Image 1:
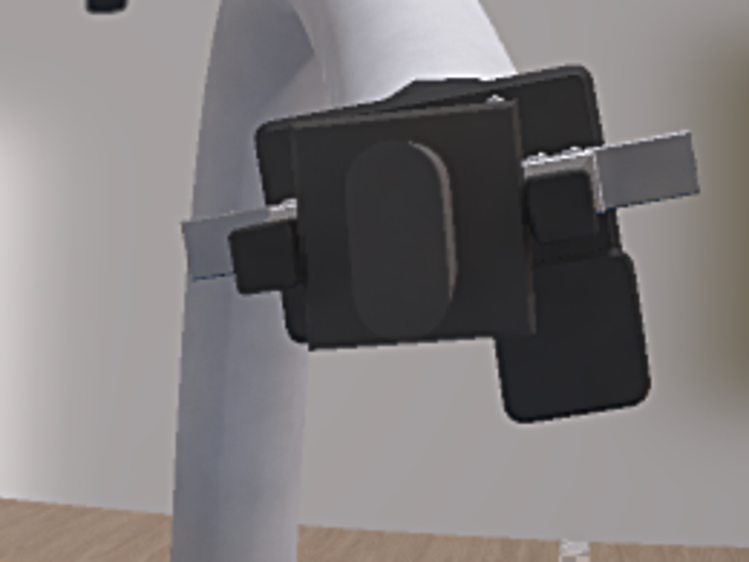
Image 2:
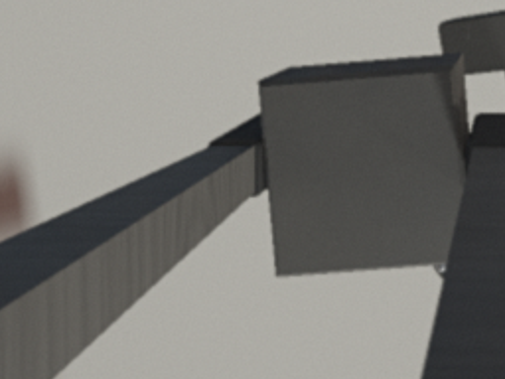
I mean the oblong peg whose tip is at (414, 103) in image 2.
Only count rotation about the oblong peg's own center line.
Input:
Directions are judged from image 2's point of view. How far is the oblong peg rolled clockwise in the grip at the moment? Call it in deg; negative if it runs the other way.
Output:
-5

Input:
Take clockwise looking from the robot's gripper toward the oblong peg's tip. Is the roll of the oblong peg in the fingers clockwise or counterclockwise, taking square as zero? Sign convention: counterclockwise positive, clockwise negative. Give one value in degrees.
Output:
5

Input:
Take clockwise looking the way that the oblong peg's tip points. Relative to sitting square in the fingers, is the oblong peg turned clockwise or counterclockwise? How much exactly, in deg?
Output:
5° counterclockwise

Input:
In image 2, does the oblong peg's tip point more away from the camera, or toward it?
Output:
away
